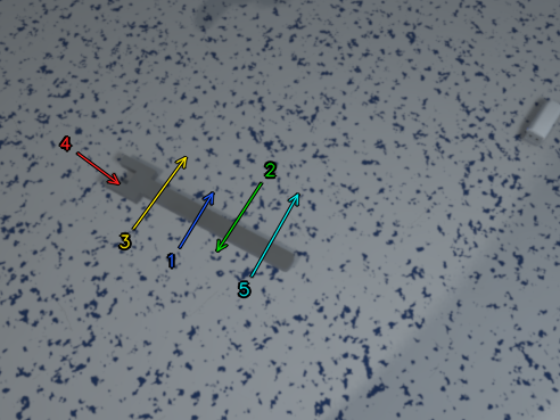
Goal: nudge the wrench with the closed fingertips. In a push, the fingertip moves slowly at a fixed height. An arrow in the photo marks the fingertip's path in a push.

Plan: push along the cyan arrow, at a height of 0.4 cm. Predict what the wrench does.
It slides, and turns counterclockwise by about 35° (seen from above).
